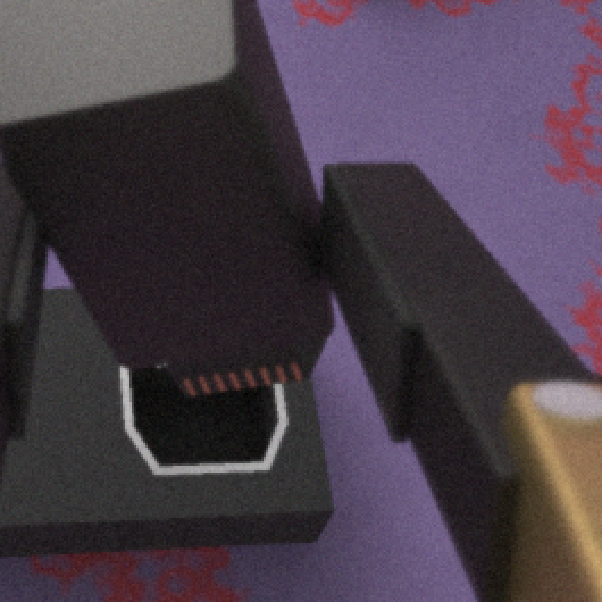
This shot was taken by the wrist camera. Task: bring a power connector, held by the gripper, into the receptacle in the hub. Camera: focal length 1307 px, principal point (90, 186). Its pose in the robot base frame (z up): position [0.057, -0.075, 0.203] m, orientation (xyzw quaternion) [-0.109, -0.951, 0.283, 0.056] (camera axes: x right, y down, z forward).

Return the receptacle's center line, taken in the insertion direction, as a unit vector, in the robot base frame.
[0.00, 0.00, -1.00]

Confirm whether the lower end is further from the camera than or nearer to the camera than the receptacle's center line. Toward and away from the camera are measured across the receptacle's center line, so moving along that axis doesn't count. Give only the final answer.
Nearer

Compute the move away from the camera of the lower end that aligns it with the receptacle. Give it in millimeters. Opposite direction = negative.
6.4

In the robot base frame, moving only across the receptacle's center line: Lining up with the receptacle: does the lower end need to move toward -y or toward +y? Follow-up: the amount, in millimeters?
-y, 6.3 mm

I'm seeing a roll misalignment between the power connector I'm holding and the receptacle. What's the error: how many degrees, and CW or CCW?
4.4° CW

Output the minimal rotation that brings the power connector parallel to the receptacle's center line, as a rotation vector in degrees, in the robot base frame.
[-11, -19, 0]

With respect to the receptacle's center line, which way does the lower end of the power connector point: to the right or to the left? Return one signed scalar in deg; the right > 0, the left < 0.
21.8

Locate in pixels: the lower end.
(244, 334)

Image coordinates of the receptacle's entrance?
(205, 413)

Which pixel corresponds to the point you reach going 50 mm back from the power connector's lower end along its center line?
(112, 37)

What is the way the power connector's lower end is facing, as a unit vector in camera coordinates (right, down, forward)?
[0.32, 0.60, 0.73]

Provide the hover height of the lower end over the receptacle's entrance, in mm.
37.7 mm

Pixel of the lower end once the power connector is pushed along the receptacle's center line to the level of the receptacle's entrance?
(205, 457)

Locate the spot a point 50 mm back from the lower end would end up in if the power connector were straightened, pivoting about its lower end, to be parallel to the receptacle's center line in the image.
(329, 61)
